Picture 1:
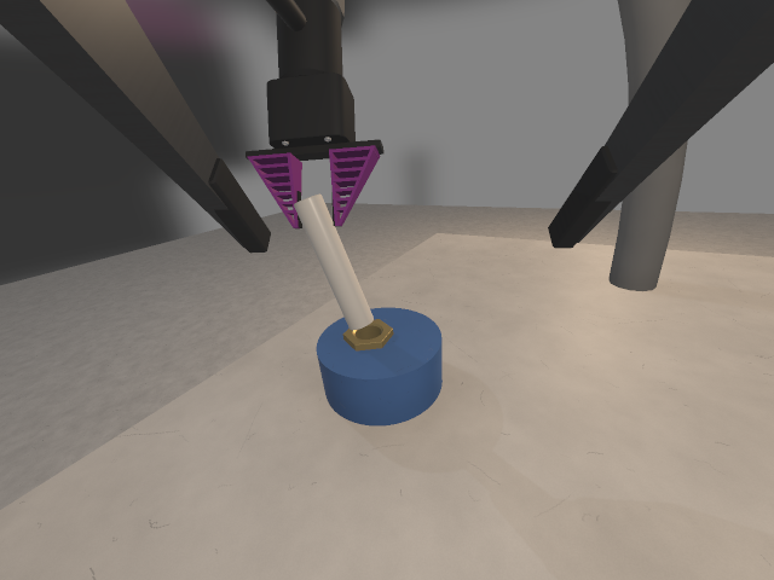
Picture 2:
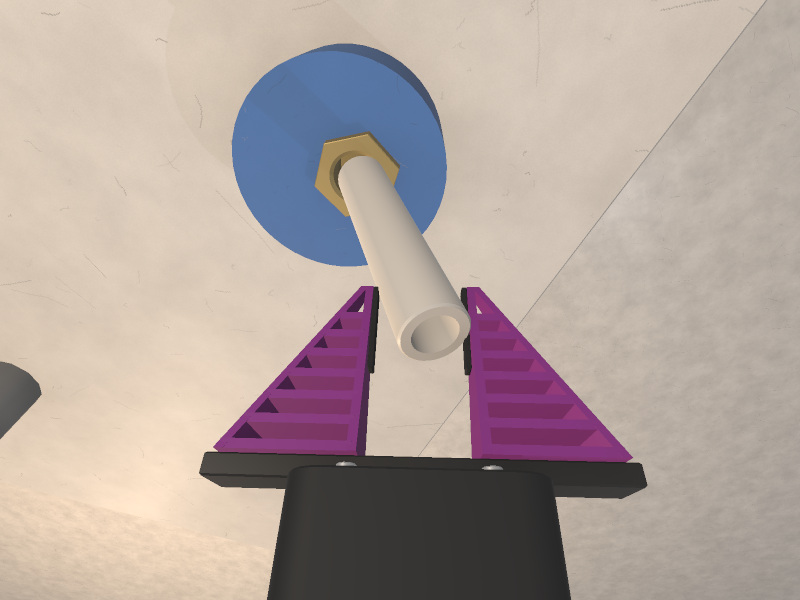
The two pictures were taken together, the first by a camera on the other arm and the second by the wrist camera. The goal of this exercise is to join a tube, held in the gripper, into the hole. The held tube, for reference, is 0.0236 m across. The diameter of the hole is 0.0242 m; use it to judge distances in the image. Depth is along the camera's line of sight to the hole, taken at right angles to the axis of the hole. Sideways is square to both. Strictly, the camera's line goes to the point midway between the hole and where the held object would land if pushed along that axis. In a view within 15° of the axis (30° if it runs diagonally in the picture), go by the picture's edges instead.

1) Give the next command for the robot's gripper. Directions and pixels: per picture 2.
Swing the tube's rear end 18 degrees to the left, pivoting on its tip. Move the tube 2.8 mm to the left and 4.1 mm away from the viewer. Then push it straight in.
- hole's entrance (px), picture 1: x=368, y=330
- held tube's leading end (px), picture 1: x=361, y=323
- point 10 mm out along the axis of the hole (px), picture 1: x=366, y=321
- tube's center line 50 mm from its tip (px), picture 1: x=339, y=272
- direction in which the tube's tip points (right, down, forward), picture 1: [0.36, 0.90, 0.26]
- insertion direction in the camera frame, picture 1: [0.08, 0.91, 0.41]
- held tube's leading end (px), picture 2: x=361, y=179
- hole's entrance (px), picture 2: x=356, y=178
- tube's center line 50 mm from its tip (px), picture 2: x=385, y=228
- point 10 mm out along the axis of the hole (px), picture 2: x=353, y=184
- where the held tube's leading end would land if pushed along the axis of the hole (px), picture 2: x=363, y=172
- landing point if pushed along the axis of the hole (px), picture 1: x=362, y=332
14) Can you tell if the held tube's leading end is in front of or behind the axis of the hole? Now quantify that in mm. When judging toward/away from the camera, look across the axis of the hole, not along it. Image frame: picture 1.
in front, 1.6 mm
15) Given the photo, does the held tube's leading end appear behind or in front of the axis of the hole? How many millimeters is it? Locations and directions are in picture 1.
in front, 1.6 mm
